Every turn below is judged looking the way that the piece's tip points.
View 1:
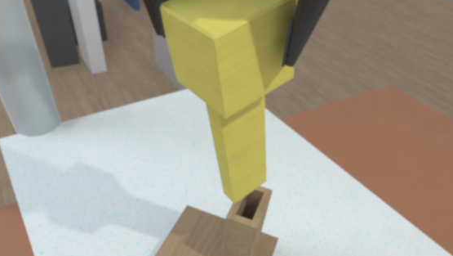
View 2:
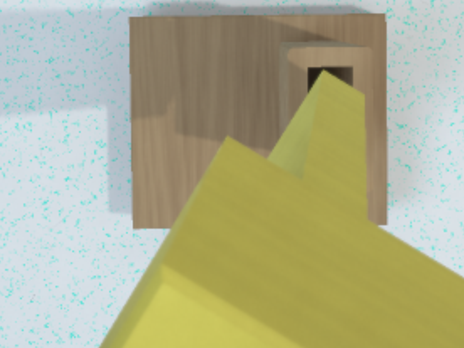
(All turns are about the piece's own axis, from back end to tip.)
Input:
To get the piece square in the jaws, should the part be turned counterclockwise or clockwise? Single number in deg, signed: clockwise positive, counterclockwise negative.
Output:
-31
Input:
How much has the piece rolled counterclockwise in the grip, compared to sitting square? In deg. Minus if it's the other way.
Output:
-31
